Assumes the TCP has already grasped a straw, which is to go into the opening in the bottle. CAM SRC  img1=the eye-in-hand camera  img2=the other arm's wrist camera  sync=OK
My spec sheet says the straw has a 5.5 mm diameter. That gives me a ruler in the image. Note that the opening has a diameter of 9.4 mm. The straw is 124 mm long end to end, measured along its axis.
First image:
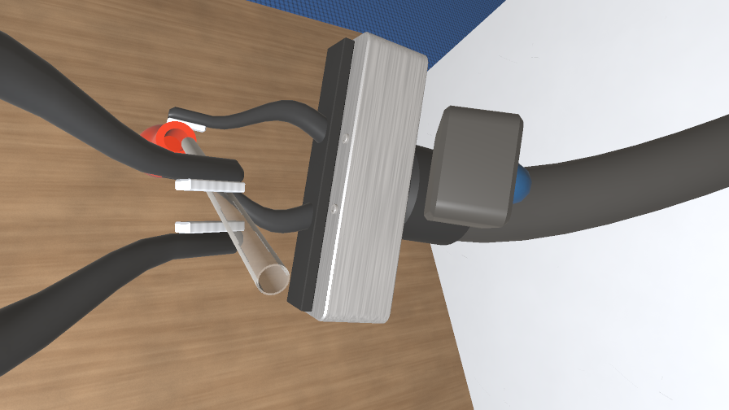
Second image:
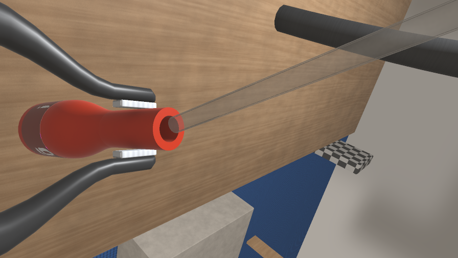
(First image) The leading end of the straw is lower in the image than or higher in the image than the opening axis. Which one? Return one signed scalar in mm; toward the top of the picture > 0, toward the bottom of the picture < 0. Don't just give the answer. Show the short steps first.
Leading end at [188, 144], opening at [176, 140]
Gap along the axis ≈ 6.5 mm
Pushed straight in, it lands at [186, 145]
Its miss has a component of 4.9 px toward the bottom of the picture
Scale that way ≈ 2.47 px/mm
Offset = 4.9 / 2.47 = 2.0 mm
=> -2.0
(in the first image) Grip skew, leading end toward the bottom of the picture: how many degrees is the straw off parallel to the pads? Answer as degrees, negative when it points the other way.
-17
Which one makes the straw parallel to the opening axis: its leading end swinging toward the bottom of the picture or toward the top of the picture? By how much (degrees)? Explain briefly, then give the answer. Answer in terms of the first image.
Leading end at [188, 144]
50 mm back along its center line: [206, 173]
If it were straight, that would be at [210, 129]
The difference has a component of 43.2 px toward the bottom of the picture
At about 3.34 px/mm, that's 43.2 / 3.34 = 12.9 mm
Its tail end leans asin(12.9 / 50) = 15° that way, so its leading end points toward the top of the picture
=> down, 15°
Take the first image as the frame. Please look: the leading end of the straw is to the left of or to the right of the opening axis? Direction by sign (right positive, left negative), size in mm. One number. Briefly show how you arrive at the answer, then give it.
Leading end at [188, 144], opening at [176, 140]
Gap along the axis ≈ 6.5 mm
Pushed straight in, it lands at [186, 145]
Its miss has a component of 10.1 px right
Scale that way ≈ 2.64 px/mm
Offset = 10.1 / 2.64 = 3.8 mm
=> 3.8
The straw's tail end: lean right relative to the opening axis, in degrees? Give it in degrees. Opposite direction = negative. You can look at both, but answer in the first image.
-1
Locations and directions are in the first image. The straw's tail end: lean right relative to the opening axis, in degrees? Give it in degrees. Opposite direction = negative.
-1
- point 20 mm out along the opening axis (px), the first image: [182, 135]
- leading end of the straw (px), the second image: [174, 124]
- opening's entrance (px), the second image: [169, 128]
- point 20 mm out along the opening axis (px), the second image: [215, 128]
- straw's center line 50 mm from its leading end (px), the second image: [323, 66]
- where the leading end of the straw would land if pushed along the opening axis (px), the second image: [160, 125]
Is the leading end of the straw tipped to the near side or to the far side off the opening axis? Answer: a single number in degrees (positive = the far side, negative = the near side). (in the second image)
2
